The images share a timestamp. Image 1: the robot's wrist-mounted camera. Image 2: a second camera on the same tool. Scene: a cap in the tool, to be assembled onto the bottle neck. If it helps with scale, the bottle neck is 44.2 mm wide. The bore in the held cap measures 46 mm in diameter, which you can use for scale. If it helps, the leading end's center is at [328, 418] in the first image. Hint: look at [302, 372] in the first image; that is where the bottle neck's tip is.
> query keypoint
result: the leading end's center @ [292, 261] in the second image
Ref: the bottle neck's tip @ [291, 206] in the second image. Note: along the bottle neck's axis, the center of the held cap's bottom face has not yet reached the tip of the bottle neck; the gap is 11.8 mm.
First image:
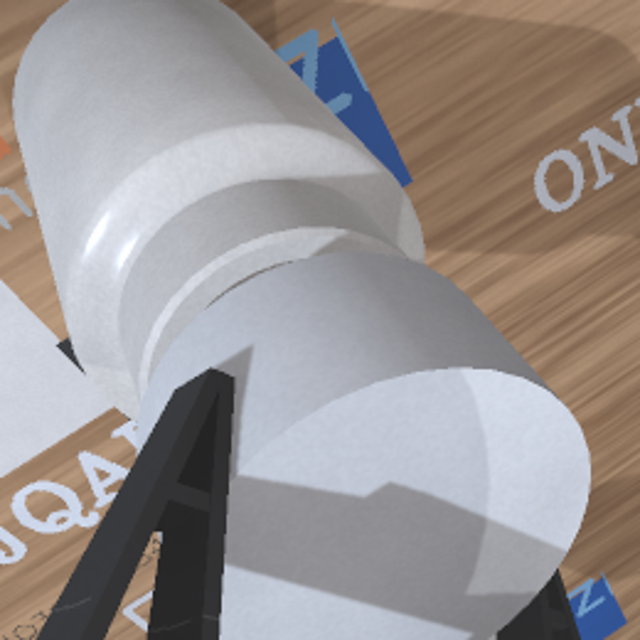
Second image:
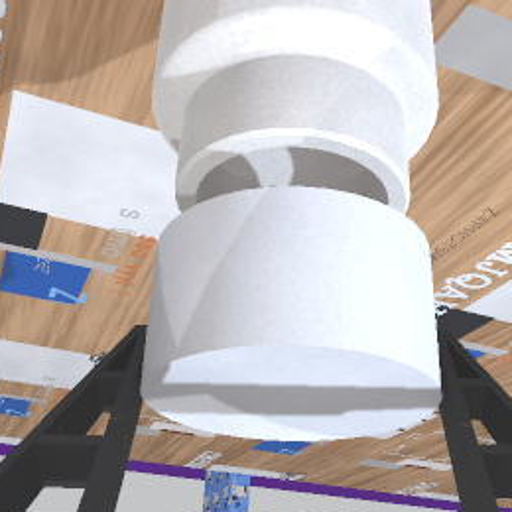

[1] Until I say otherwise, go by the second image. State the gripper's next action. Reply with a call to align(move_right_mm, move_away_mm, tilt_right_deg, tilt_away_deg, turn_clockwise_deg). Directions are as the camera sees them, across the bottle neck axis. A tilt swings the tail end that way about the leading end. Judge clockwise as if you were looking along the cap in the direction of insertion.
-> align(-0.5, -0.3, 0, 0, 0)
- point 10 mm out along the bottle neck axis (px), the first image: [325, 412]
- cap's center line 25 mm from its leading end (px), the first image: [399, 543]
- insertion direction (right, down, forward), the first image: [-0.43, -0.56, 0.71]
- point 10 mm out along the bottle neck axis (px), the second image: [290, 252]
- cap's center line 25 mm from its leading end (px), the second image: [290, 394]
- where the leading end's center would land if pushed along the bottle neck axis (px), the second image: [294, 207]
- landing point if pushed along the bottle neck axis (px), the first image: [300, 370]
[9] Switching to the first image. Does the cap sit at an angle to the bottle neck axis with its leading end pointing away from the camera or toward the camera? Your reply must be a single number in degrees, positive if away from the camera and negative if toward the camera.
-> 0
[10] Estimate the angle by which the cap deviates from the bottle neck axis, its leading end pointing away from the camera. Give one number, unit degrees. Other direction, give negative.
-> 0
